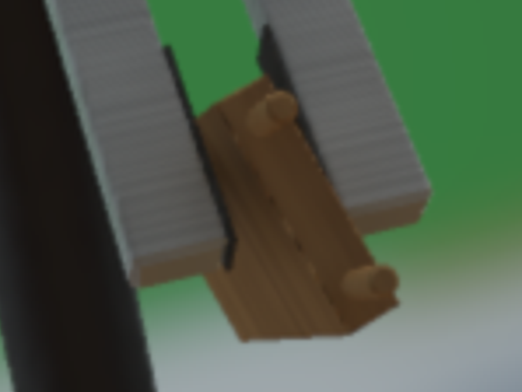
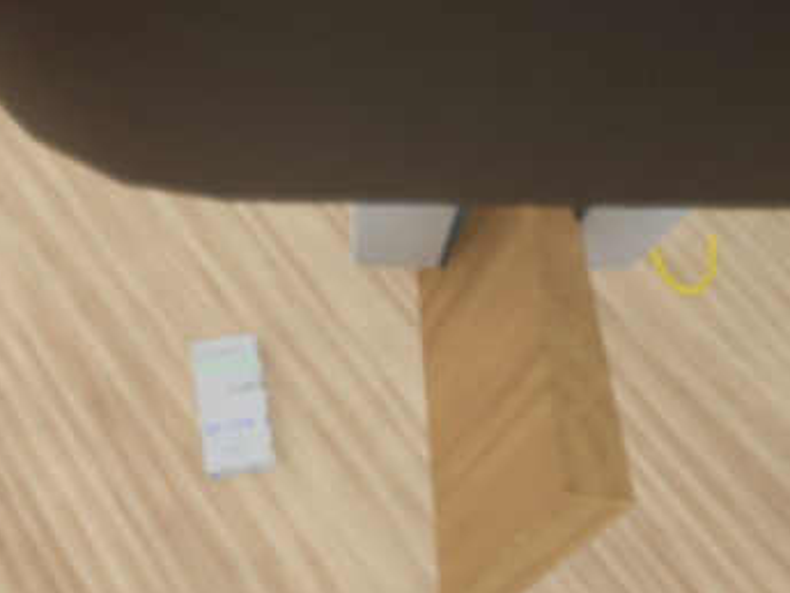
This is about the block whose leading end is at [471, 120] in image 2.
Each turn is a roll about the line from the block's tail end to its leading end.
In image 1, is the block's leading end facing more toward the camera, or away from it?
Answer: Toward

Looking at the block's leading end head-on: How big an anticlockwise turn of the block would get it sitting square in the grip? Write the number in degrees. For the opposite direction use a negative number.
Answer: -17

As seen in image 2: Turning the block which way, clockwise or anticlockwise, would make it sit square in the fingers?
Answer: Anticlockwise

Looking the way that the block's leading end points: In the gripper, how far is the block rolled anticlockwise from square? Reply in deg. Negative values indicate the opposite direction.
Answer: -17
